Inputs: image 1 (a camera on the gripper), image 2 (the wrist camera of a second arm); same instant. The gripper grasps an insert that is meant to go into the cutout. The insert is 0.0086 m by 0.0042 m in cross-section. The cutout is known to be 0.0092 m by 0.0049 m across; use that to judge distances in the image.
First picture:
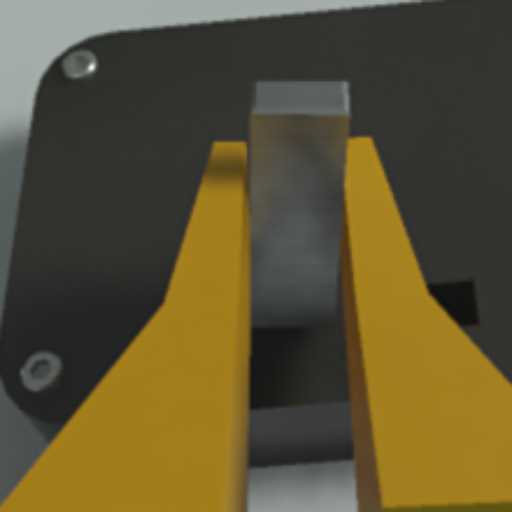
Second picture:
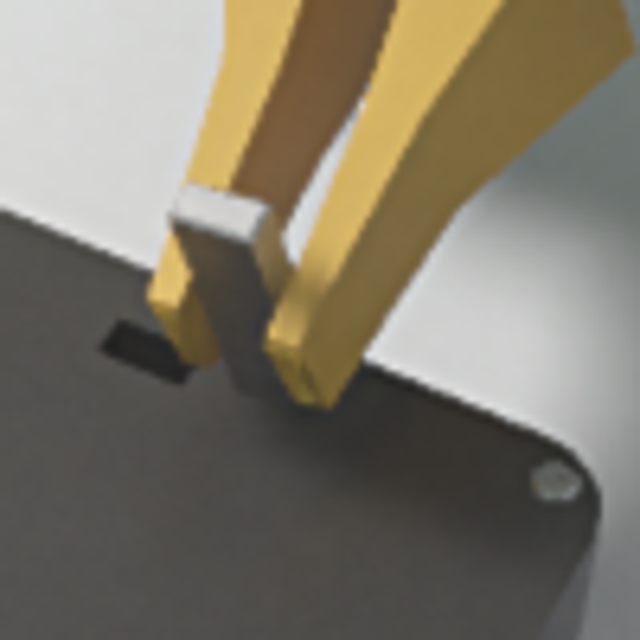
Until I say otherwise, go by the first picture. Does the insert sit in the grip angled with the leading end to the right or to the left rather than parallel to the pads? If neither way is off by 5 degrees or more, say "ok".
ok
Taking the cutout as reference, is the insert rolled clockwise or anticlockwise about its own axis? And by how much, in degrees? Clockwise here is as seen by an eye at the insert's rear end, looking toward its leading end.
0 degrees
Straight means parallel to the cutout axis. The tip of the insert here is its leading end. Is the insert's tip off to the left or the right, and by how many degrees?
The left, 10°
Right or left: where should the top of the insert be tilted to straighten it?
left
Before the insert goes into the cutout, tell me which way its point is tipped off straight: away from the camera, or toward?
Toward
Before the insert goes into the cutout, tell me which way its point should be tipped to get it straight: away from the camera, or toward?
Away
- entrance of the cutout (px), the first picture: [430, 305]
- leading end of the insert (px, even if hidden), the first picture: [291, 312]
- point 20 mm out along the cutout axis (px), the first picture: [422, 211]
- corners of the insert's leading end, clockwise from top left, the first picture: [254, 299], [328, 298], [329, 325], [254, 325]
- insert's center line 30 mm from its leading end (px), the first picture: [299, 97]
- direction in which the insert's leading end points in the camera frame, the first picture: [-0.05, 0.80, 0.60]
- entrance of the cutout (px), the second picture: [151, 351]
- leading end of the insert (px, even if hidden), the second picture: [286, 390]
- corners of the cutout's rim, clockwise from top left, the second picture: [121, 317], [205, 352], [181, 386], [97, 350]
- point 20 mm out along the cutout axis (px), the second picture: [153, 213]
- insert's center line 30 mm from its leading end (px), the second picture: [219, 211]
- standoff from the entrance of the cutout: 2 mm
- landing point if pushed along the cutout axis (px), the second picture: [285, 405]
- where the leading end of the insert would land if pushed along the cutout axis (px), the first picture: [294, 321]
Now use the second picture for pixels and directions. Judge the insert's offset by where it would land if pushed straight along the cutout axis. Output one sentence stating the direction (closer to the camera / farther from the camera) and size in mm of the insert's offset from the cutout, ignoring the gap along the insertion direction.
The insert is 6 mm closer to the camera.
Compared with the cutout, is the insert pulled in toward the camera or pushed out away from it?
Pulled in
